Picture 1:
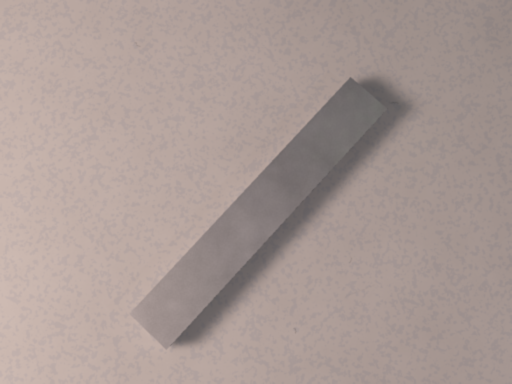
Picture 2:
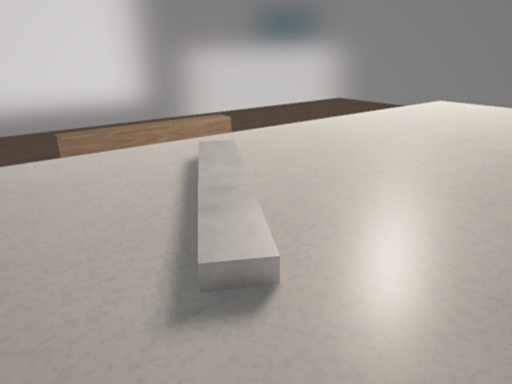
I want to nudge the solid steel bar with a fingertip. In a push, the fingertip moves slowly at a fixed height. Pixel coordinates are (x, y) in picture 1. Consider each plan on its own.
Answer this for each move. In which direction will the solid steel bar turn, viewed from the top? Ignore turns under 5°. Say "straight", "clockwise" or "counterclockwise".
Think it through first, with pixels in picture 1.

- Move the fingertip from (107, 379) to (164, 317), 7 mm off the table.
Center of mass: (261, 209)
Looking along the push, its line passes 1 mm right of the center of mass.
That leaves almost no lever to turn it.
Answer: straight

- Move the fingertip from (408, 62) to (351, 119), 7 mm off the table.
Center of mass: (261, 209)
The line of the push goes through the center of mass.
That leaves almost no lever to turn it.
Answer: straight

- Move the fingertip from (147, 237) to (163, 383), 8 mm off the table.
Center of mass: (261, 209)
Looking along the push, its line passes 83 mm right of the center of mass.
Pushing on the right turns it counterclockwise.
Answer: counterclockwise

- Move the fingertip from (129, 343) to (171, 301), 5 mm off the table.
Center of mass: (261, 209)
Looking along the push, its line passes 1 mm right of the center of mass.
That leaves almost no lever to turn it.
Answer: straight
